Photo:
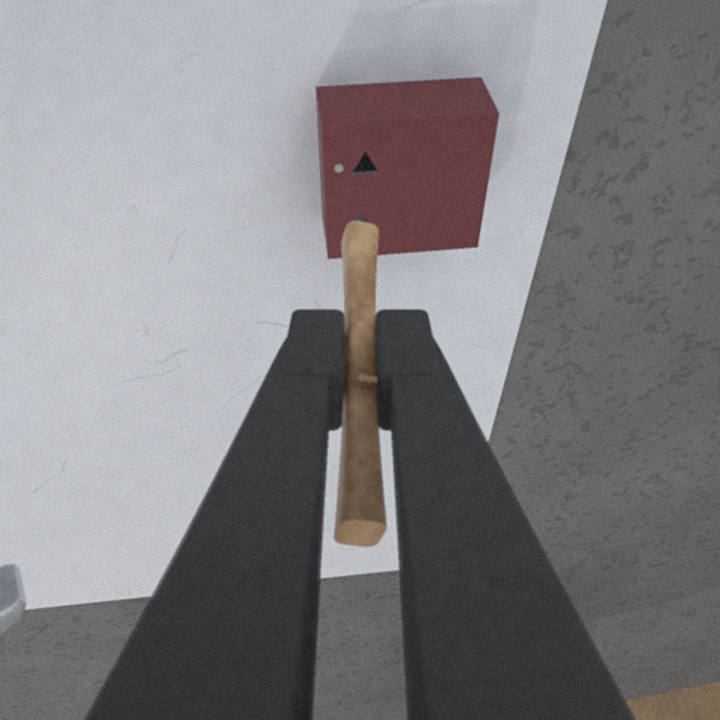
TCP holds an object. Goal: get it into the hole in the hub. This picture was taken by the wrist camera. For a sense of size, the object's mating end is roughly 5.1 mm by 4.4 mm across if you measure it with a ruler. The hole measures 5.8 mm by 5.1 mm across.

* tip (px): (359, 222)
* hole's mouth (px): (365, 165)
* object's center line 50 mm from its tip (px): (359, 412)
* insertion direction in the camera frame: [-0.12, -0.74, 0.66]
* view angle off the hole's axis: 33 deg
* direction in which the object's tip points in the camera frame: [0.00, -0.76, 0.65]
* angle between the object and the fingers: 21 deg
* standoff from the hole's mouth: 18.0 mm
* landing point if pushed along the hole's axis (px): (350, 174)
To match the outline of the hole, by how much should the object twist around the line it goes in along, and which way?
Anticlockwise, 14°.
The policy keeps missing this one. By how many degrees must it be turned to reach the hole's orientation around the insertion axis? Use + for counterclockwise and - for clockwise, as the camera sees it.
14°
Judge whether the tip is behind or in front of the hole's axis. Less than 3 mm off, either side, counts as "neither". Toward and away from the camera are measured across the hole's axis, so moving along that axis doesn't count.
neither
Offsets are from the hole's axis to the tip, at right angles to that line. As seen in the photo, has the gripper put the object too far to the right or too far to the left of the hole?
It has put it too far to the left.
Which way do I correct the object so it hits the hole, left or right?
right
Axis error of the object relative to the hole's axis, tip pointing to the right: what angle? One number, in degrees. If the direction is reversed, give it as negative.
7
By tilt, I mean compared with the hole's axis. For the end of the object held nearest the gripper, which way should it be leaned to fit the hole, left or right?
right
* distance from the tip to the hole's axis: 4.0 mm
